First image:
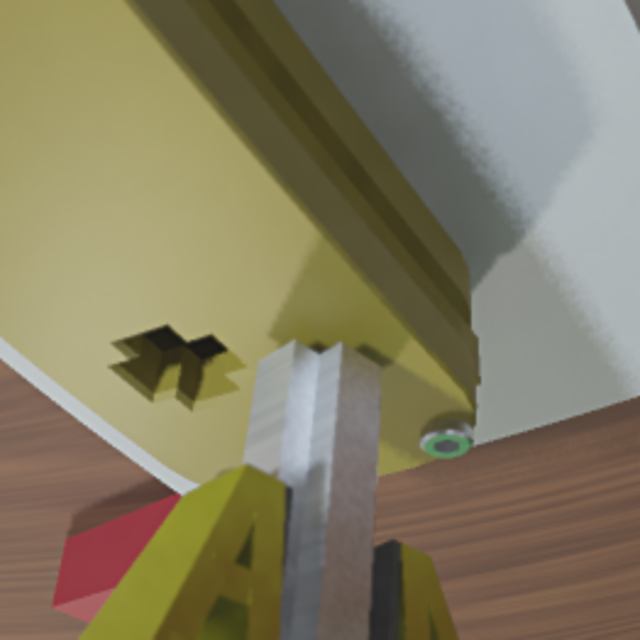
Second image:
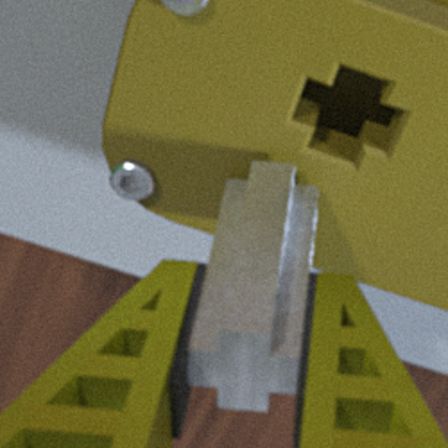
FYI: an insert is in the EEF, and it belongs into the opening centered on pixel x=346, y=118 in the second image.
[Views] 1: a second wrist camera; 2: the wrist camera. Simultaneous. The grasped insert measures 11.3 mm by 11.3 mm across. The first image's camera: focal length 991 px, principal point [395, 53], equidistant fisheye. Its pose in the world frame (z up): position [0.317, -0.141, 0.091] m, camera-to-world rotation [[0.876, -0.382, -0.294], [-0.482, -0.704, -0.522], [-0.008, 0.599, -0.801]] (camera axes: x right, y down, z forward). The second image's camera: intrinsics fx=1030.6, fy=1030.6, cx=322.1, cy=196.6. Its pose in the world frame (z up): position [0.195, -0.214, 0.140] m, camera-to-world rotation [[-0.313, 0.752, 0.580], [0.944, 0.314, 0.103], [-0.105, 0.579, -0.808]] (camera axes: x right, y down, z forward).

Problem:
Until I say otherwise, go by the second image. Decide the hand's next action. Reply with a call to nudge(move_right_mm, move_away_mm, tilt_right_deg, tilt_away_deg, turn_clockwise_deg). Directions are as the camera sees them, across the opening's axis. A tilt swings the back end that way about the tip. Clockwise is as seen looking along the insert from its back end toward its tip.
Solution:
nudge(6.9, -12.7, -3, 0, 15)
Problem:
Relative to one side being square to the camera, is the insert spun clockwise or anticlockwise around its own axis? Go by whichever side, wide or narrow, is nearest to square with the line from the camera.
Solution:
anticlockwise
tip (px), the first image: [320, 378]
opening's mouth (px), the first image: [180, 370]
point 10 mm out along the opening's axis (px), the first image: [165, 455]
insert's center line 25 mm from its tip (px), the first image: [297, 615]
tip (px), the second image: [272, 199]
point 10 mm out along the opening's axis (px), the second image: [339, 164]
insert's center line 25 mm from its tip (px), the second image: [248, 340]
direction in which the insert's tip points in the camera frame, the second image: [0.06, -0.59, 0.80]
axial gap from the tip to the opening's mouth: 1.7 mm
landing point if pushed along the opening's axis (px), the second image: [274, 191]
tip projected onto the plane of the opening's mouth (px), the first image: [321, 363]
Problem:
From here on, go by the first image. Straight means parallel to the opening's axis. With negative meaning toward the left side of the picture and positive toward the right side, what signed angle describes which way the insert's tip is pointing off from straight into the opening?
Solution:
+2°
